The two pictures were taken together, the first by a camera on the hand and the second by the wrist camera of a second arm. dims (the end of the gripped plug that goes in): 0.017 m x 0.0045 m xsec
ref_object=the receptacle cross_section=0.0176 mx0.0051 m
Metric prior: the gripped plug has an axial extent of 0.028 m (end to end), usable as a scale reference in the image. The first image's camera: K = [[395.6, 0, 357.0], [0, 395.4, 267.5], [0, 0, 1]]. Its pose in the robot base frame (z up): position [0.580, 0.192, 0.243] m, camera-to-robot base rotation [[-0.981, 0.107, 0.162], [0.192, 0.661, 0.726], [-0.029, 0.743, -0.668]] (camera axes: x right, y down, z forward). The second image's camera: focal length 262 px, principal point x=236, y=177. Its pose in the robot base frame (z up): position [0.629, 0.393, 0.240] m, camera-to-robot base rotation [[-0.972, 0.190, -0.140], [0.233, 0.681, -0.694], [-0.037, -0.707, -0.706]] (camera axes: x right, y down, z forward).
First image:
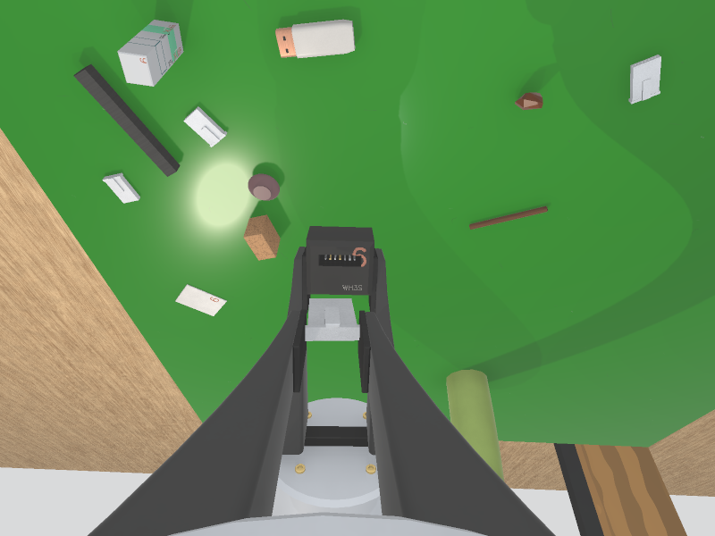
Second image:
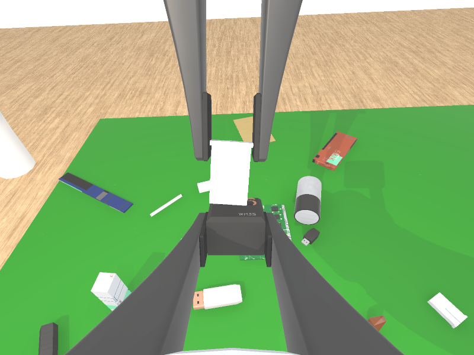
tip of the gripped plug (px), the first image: x=330, y=303
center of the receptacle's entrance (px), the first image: x=340, y=260
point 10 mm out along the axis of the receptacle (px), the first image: x=339, y=270
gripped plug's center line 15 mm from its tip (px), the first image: x=331, y=318
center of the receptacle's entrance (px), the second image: x=235, y=202
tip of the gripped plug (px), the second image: x=228, y=203
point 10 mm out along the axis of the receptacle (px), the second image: x=235, y=185
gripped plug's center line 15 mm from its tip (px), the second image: x=230, y=171
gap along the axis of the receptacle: 8 mm
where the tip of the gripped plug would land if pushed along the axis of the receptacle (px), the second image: x=228, y=217
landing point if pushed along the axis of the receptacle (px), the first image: x=331, y=294
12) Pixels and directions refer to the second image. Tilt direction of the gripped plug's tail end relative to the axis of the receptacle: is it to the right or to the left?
right
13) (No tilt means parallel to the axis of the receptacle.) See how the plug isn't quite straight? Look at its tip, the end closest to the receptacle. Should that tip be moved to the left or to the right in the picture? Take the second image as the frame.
Right
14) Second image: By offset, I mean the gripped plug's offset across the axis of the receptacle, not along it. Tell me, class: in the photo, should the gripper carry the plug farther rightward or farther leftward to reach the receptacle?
It should carry it farther rightward.
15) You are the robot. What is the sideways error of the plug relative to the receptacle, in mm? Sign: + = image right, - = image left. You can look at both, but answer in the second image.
-4 mm
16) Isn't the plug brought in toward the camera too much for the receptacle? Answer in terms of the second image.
Yes
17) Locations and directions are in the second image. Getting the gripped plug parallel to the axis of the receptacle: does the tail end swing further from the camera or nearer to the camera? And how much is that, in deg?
7 degrees nearer
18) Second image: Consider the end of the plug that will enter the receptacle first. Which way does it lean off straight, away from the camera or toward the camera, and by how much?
Toward the camera, 7°
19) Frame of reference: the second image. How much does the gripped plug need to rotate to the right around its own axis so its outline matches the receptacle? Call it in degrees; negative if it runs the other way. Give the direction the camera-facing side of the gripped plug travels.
0
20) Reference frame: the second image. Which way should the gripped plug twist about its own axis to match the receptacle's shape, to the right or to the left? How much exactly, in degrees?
0 degrees
